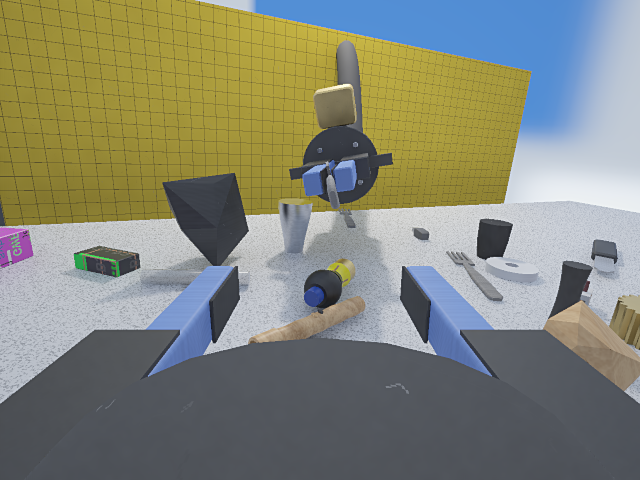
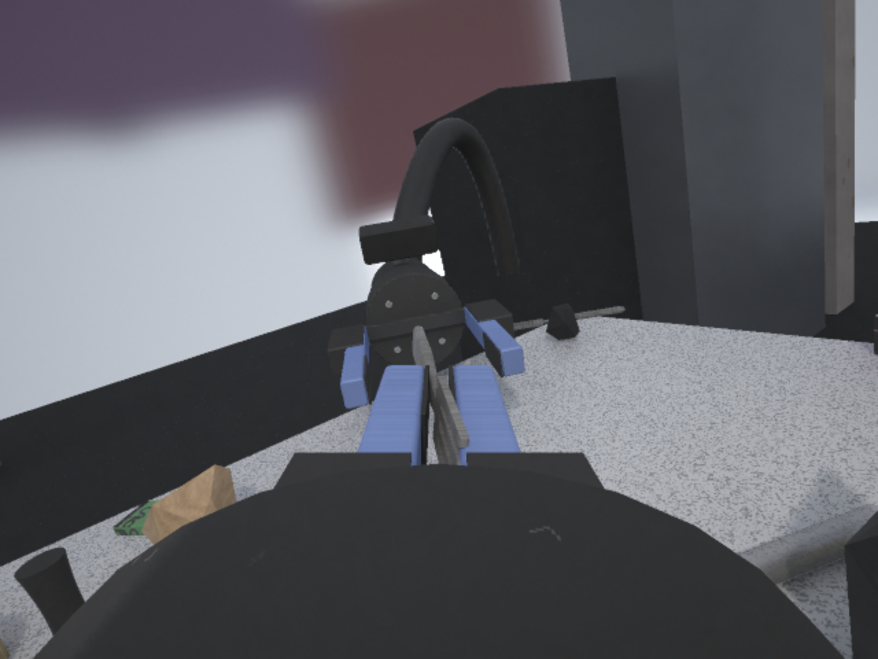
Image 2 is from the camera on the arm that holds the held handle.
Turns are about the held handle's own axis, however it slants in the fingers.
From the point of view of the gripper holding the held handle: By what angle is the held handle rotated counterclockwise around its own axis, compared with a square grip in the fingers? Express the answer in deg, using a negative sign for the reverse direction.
-4
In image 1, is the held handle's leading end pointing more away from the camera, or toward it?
Toward
